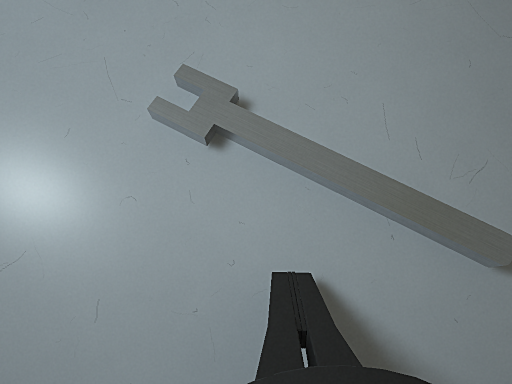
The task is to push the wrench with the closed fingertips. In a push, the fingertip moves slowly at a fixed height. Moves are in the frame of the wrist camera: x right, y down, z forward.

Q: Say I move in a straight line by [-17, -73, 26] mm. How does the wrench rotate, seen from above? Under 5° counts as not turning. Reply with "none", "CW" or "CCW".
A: CW

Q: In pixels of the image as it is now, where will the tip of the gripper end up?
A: [250, 115]

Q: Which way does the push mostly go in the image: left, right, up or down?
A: up

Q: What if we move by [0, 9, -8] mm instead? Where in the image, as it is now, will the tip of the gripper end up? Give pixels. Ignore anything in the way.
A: [293, 308]

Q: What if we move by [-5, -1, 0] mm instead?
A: [277, 275]

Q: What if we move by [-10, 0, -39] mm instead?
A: [270, 320]

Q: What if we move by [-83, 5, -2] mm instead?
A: [84, 292]
